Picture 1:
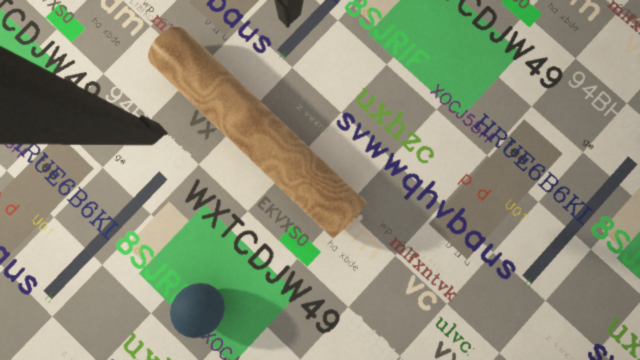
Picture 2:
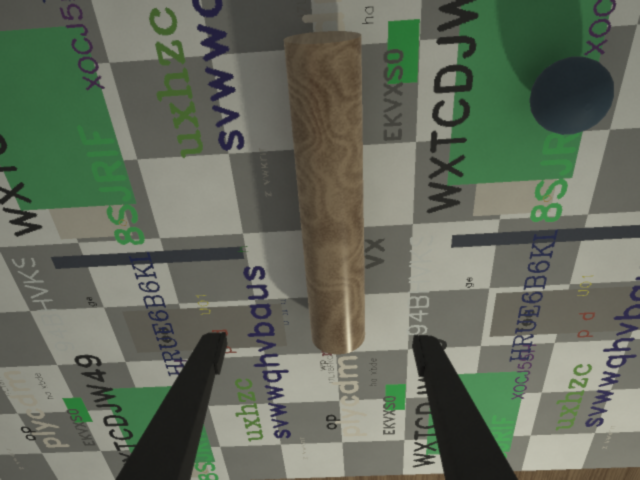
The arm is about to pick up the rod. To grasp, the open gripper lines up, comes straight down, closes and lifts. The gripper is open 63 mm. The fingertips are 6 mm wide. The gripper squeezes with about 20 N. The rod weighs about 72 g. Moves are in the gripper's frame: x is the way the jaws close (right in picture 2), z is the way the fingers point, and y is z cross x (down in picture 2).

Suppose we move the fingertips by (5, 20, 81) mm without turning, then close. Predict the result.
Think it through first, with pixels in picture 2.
Open fingertips: (268, 254) and (392, 256)
Their height above the table: 18 mm
Way in: clear.
The fingers overlap it by 13 mm from their tips.
Width at the pads: 30 mm
Once gripped, the pads press on it about 15° from head-on.
Weight: about 72 g
Center of mass: (331, 212), 24 mm horizontally from the middle of where it's gripped
The pads can hold that.
Answer: It's held firmly, and lifts cleanly.
